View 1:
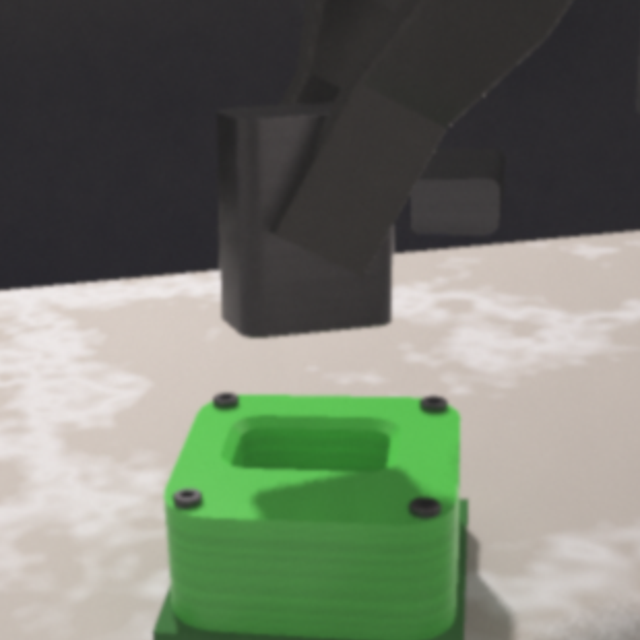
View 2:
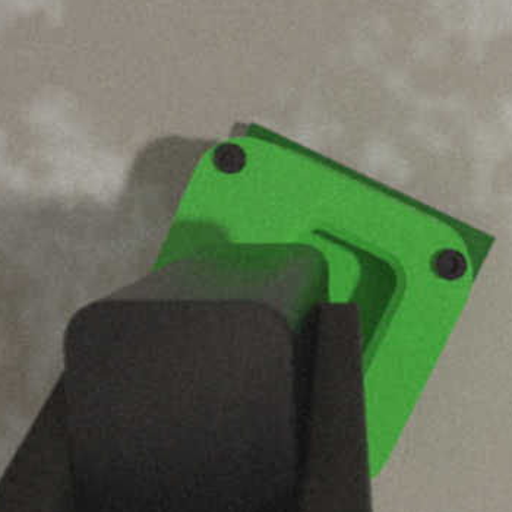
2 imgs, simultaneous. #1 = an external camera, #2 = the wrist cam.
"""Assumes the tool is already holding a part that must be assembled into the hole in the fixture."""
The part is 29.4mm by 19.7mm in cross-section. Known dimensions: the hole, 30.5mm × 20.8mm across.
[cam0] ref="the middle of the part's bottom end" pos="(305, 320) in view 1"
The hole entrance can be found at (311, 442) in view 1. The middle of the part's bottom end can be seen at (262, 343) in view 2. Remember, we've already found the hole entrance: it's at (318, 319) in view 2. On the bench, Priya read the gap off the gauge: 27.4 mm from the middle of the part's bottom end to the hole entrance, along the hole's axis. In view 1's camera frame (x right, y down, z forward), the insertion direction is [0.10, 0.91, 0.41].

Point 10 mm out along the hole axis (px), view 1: (309, 396)
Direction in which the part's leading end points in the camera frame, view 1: [0.06, 0.95, 0.31]
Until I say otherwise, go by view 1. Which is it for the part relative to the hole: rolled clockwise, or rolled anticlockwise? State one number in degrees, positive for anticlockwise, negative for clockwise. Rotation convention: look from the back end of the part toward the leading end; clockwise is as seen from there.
25
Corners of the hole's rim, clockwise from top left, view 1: (243, 418), (392, 422), (385, 468), (227, 463)
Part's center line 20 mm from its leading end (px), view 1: (304, 216)
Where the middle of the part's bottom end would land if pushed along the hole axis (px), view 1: (309, 449)
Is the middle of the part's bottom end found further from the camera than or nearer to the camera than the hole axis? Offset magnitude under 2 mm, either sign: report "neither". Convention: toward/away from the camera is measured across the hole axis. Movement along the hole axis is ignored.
Nearer
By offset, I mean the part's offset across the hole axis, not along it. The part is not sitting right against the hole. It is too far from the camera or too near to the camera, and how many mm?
Too near to the camera, by 3.2 mm.
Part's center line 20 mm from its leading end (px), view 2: (232, 389)
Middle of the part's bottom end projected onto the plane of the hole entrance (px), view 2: (302, 312)
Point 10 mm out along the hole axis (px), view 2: (306, 330)
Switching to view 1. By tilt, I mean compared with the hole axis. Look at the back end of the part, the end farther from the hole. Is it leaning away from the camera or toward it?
Away
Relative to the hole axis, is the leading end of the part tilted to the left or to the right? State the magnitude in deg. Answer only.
Left, 1°
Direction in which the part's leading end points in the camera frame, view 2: [0.00, -0.15, 0.99]
